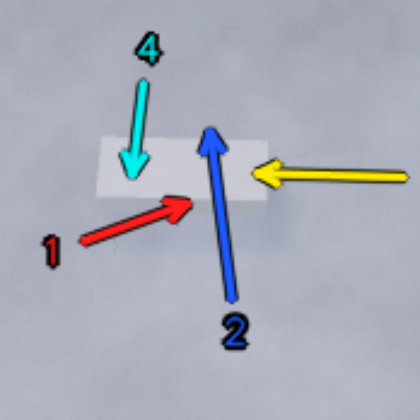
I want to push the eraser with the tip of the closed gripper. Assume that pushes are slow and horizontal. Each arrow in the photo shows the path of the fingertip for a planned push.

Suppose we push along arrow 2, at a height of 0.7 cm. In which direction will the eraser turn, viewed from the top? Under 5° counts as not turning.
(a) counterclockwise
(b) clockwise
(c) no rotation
a
